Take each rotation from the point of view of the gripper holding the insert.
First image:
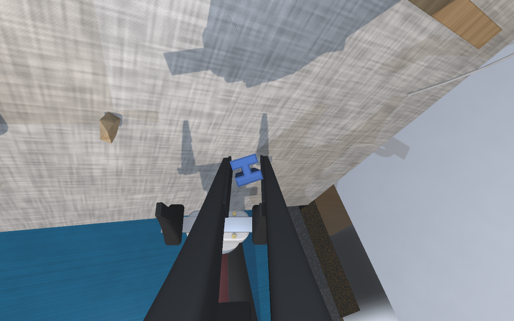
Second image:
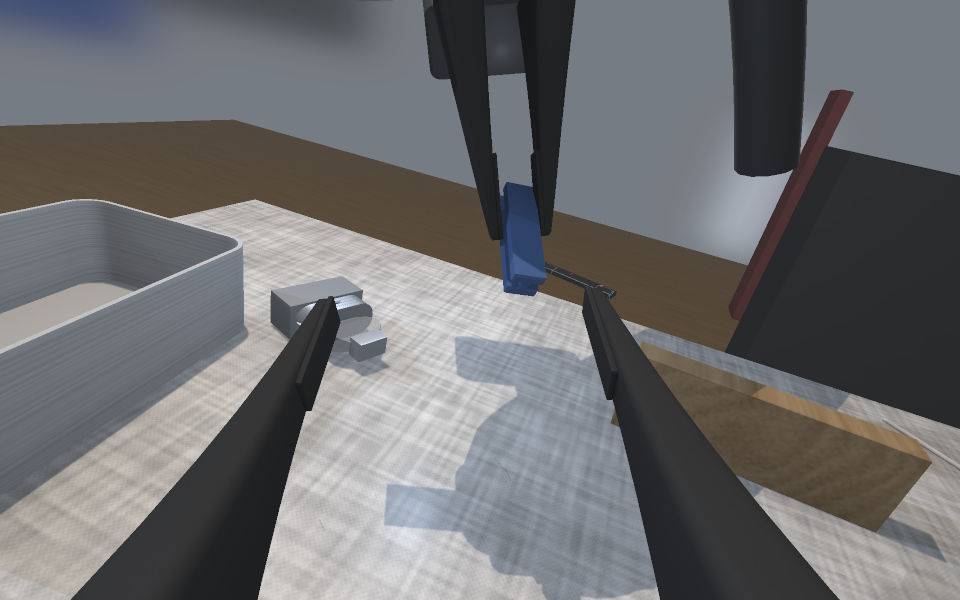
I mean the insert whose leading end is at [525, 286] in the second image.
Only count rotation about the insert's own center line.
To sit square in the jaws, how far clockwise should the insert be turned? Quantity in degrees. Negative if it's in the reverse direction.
15

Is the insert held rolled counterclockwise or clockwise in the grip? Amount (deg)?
counterclockwise, 15°
